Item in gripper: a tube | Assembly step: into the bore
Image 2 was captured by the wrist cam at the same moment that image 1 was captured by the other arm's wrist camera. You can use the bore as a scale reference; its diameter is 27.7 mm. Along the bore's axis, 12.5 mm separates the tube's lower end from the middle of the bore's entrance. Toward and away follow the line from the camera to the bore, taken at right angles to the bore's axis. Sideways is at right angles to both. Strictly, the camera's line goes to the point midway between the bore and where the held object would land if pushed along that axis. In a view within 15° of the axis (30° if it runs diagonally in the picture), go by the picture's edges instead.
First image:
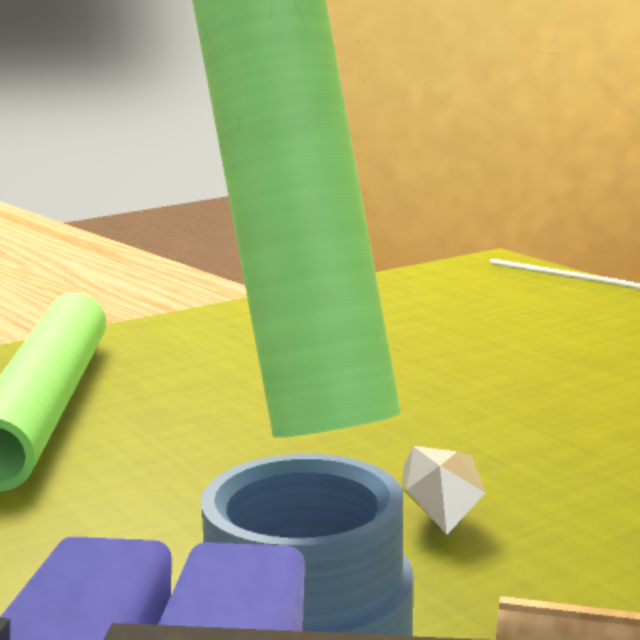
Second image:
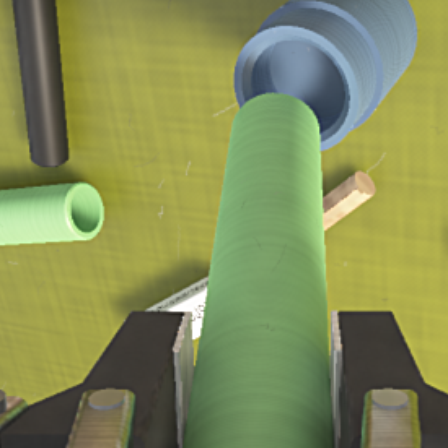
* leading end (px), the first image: [336, 425]
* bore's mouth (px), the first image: [302, 495]
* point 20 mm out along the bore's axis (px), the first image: [299, 392]
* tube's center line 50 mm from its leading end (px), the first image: [286, 149]
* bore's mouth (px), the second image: [294, 92]
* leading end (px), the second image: [275, 133]
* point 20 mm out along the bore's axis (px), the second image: [265, 120]
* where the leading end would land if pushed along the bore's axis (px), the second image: [292, 115]
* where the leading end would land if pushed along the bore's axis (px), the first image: [337, 487]
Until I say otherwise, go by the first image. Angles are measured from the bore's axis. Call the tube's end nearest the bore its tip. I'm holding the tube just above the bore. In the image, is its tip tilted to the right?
Yes
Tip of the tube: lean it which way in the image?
Left
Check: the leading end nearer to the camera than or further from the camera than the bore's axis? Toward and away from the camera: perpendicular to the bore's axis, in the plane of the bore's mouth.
further
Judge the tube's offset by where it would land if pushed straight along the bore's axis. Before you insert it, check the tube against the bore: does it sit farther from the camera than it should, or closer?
Farther
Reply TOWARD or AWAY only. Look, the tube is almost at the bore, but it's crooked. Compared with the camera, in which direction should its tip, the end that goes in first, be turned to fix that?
AWAY
